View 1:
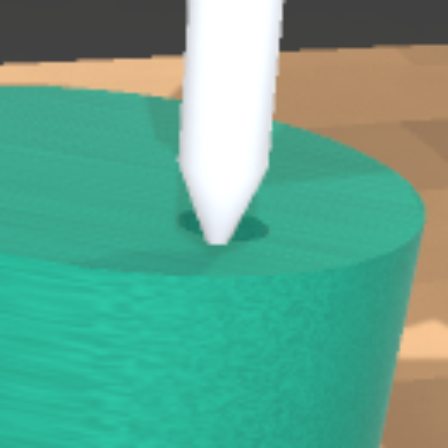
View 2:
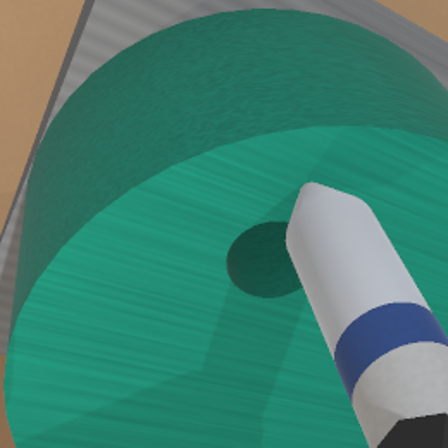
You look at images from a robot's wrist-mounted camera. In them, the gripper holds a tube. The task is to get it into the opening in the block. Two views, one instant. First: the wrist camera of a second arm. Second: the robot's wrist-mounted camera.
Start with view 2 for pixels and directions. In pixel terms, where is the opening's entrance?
(273, 260)
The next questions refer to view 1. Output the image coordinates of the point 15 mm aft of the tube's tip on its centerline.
(226, 126)
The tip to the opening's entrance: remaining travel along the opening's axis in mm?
1.6 mm
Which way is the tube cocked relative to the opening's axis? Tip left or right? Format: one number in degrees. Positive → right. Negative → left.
3.0
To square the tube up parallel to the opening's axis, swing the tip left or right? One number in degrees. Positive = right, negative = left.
-3.0
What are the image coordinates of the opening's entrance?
(223, 224)
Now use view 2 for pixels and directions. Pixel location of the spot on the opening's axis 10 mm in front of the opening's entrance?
(286, 303)
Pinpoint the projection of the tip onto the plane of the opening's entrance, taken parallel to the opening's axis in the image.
(308, 185)
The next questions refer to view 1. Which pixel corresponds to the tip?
(216, 241)
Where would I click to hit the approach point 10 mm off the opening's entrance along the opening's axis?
(232, 152)
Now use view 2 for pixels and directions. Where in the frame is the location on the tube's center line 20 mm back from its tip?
(355, 280)
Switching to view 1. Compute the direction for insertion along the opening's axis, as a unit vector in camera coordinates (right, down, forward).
[-0.12, 0.87, 0.48]
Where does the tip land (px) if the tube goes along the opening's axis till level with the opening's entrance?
(215, 253)
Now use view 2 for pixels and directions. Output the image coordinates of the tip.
(310, 191)
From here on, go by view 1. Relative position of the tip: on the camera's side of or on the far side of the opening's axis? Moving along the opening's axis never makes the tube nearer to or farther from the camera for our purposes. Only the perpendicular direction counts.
camera's side
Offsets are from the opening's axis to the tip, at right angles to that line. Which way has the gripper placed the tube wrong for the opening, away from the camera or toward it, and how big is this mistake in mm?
Toward the camera, 12.5 mm.
